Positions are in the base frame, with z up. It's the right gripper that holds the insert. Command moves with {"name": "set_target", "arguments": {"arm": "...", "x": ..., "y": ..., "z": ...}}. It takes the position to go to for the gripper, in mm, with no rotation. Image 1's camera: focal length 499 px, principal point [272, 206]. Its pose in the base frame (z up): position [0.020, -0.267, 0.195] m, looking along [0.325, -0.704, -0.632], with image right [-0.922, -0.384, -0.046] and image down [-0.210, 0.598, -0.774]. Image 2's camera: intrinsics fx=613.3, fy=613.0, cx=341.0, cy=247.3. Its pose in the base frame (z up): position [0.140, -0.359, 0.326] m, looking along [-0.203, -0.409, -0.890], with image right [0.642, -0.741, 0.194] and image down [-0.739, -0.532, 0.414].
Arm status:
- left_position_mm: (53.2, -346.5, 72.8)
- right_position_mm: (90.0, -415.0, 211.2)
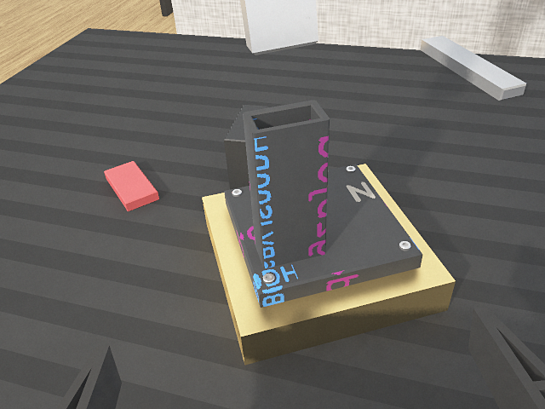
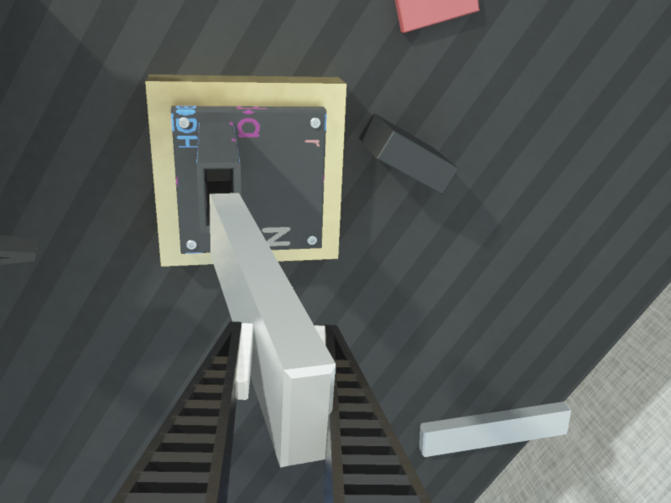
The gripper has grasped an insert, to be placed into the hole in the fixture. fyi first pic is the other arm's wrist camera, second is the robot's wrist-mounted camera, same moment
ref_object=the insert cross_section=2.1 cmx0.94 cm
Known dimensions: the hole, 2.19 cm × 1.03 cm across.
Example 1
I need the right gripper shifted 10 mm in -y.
{"name": "set_target", "arguments": {"arm": "right", "x": 90.0, "y": -425.0, "z": 211.2}}
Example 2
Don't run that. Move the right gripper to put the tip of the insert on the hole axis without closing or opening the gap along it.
{"name": "set_target", "arguments": {"arm": "right", "x": 89.4, "y": -414.3, "z": 211.2}}
